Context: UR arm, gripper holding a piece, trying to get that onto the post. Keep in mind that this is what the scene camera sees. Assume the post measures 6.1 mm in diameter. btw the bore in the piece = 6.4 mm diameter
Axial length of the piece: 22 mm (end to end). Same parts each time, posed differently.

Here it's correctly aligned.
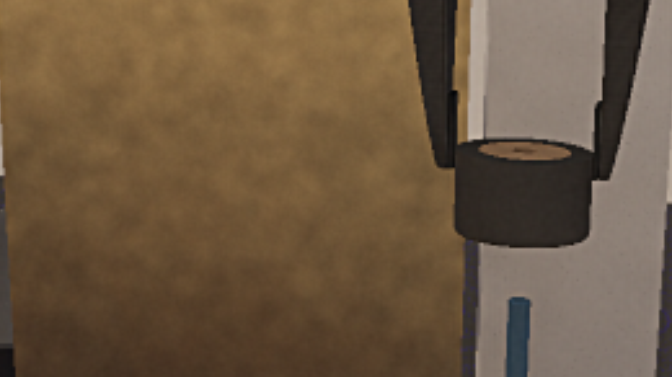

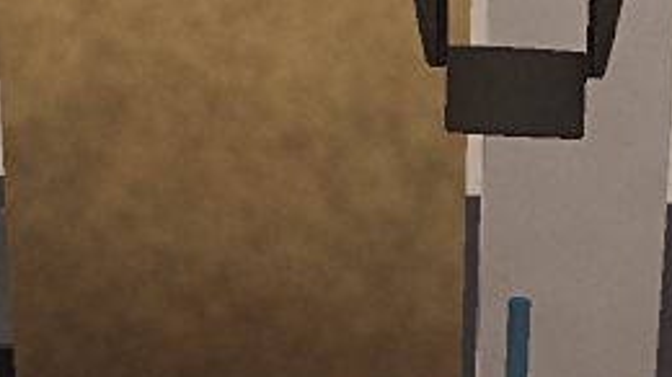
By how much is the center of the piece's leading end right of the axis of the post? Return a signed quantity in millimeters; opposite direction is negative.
-2.9
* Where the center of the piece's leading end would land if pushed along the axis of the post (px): x=508, y=301
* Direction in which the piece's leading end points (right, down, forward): [-0.05, 0.98, 0.20]
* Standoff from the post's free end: 44.6 mm
